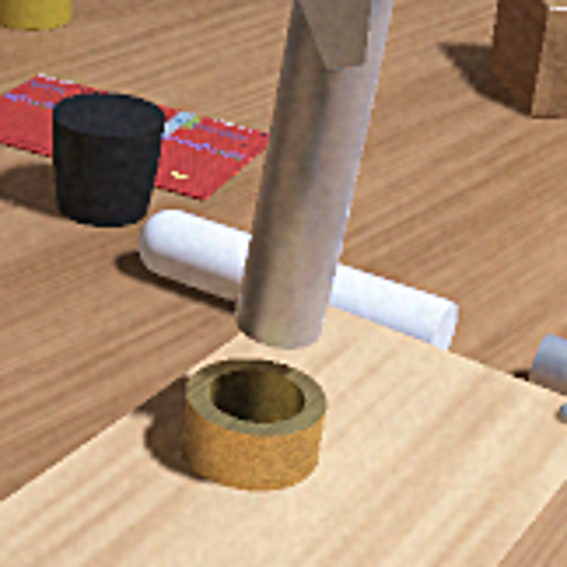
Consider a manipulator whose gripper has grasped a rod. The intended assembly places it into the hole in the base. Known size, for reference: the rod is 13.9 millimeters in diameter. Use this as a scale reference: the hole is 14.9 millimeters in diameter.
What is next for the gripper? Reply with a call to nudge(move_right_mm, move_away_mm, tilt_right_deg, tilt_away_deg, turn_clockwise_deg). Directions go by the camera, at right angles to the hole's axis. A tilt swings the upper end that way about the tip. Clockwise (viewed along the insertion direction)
nudge(-1.8, -9.8, -4, 3, 0)
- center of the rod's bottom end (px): (278, 323)
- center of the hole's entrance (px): (256, 395)
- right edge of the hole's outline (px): (305, 402)
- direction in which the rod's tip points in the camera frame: [-0.09, 0.87, 0.48]
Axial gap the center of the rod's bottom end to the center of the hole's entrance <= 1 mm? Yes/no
no
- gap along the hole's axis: 7.4 mm
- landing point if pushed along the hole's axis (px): (273, 363)
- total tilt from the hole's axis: 5 deg
